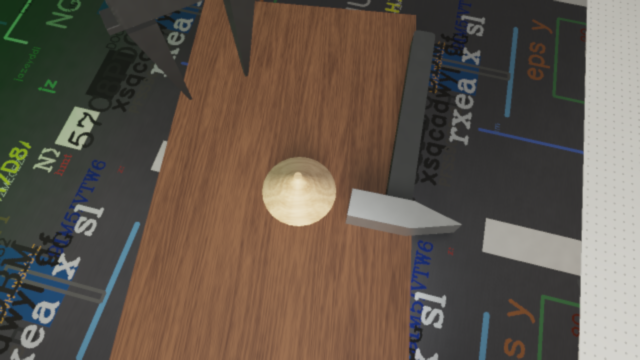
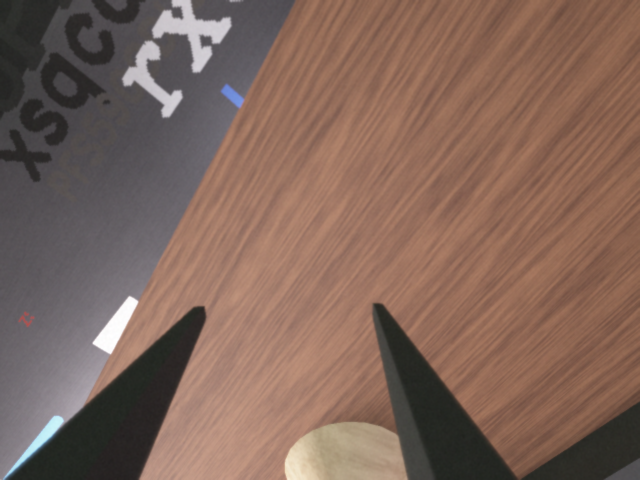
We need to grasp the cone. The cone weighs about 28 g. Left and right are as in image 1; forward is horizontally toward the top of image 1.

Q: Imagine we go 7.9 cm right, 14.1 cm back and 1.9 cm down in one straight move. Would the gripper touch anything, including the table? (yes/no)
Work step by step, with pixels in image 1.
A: Path of the gripper's tip: [218, 86] to [299, 236]
Height above the table: 2.9 cm to 1.0 cm
After 10.1 cm, a finger hits the cone at [295, 165].
Answer: yes
